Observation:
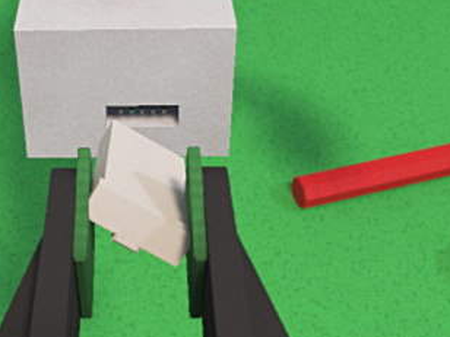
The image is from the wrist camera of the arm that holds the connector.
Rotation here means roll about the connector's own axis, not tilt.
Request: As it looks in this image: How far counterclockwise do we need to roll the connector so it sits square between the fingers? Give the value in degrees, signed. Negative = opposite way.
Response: 31.0
